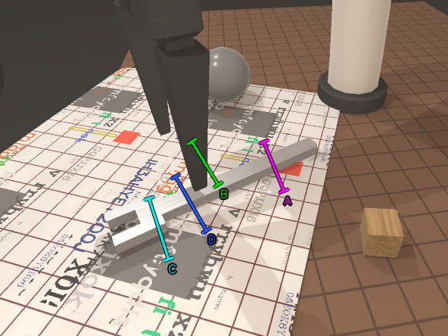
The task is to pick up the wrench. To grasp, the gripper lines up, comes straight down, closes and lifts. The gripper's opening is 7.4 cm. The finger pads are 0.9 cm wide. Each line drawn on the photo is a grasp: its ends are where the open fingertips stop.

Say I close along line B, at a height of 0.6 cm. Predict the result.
A finger hits the wrench on the way in.
